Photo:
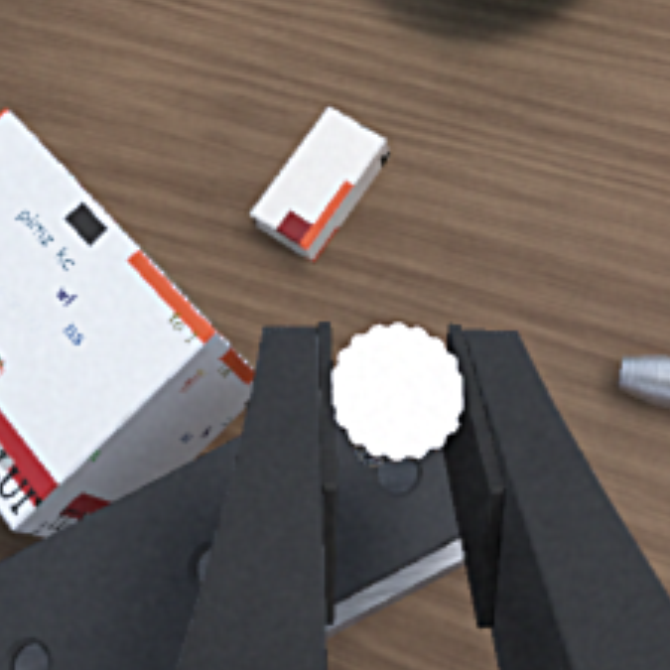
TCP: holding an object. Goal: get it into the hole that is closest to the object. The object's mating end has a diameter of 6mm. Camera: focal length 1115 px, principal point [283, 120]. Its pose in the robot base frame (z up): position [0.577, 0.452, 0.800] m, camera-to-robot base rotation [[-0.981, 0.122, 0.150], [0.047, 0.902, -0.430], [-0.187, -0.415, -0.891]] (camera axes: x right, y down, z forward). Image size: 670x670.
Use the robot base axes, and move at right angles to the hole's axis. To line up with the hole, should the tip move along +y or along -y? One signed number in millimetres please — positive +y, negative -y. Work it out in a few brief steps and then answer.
Move right ≈ 0.9 mm, along [-1.00, 0.05, 0.00]
Move down in the image ≈ 0.1 mm, along [0.05, 1.00, 0.00]
y: 0.9 × 0.05 + 0.1 × 1.0 = 0.1 mm
Answer: +0.1
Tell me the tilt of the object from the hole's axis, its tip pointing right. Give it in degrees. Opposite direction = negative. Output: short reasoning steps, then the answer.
Tip at [372, 445]
30 mm back along its center line: [389, 407]
If it were straight, that would be at [342, 405]
The difference has a component of 46.3 px right
At about 8.48 px/mm, that's 46.3 / 8.48 = 5.5 mm
Its tail end leans asin(5.5 / 30) = 11° that way, so its tip points left
Answer: -11
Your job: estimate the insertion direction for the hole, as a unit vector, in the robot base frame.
[0.00, 0.00, -1.00]
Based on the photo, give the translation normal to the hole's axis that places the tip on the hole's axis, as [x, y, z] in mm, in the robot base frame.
[-0.8, 0.1, 0.0]
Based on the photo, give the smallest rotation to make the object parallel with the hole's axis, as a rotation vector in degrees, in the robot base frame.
[1, 10, 0]
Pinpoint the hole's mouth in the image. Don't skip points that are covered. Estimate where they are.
[396, 470]
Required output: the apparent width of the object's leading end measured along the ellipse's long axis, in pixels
42 px
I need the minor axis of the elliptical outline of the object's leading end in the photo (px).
40 px
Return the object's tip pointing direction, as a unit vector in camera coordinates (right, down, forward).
[0.01, 0.41, 0.91]
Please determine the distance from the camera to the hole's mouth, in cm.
19.1 cm
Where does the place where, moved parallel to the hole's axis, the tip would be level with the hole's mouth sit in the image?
[391, 470]
